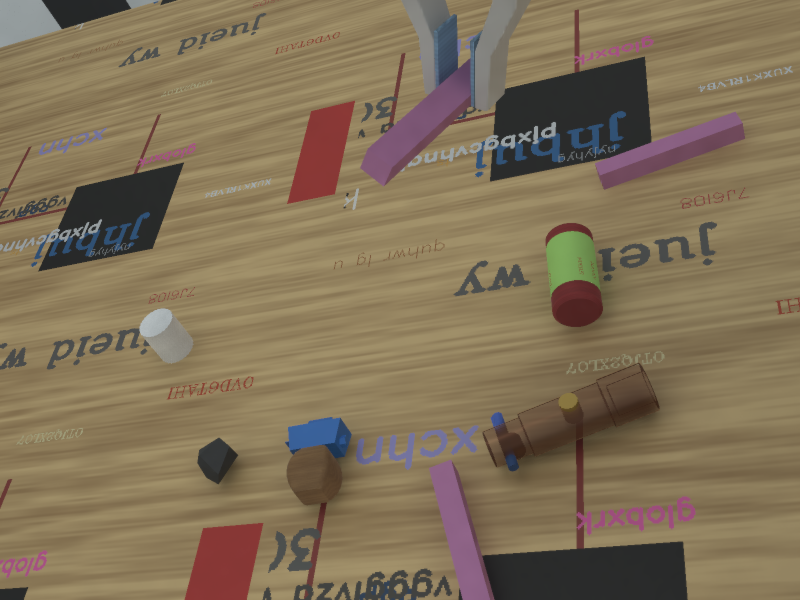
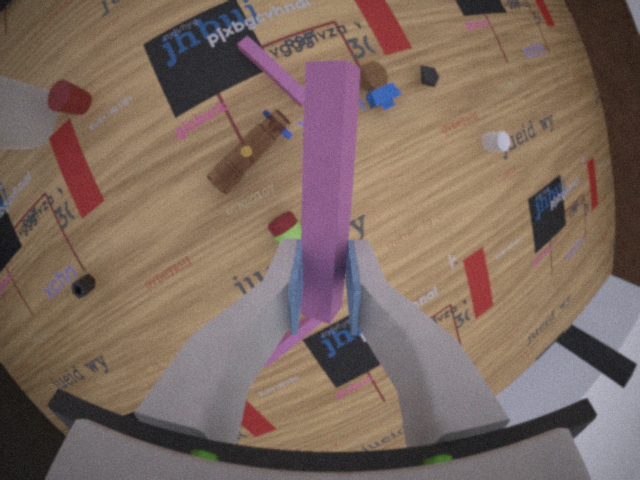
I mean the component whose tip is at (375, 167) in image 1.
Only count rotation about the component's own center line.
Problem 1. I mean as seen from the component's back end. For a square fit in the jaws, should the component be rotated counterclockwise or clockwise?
Clockwise
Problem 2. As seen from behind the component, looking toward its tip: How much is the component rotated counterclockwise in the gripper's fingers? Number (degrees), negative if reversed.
24
